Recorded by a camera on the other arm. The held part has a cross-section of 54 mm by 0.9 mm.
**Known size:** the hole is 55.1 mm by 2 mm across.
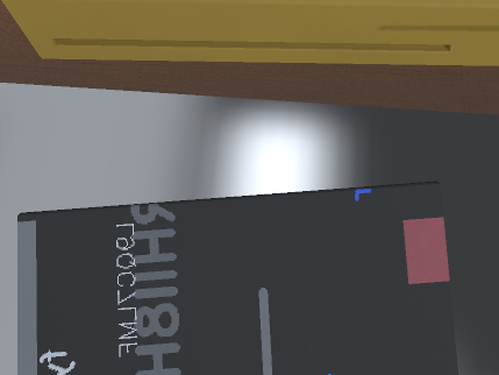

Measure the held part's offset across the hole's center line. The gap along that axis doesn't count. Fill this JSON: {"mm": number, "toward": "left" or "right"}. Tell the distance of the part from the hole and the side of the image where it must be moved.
{"mm": 1.6, "toward": "right"}
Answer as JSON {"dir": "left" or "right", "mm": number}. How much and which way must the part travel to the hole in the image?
{"dir": "right", "mm": 1.6}
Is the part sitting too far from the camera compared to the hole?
Yes
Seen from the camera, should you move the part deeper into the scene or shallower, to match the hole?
Shallower
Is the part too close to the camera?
No.
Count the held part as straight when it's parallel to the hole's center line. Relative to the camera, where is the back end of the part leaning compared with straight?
Away from the camera
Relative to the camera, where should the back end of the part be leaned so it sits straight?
Toward the camera
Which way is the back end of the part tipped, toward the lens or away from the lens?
Away from the lens
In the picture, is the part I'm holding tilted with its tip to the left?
Yes
